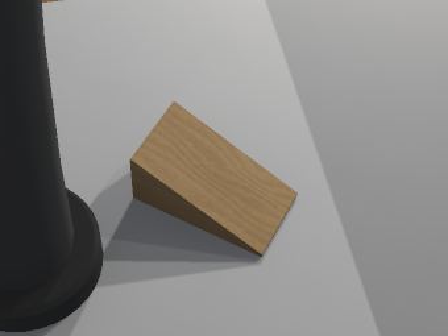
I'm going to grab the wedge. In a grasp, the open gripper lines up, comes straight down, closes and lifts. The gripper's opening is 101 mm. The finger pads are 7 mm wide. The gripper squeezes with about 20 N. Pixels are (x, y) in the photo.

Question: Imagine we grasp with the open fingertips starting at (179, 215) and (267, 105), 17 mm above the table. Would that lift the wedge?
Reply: Yes
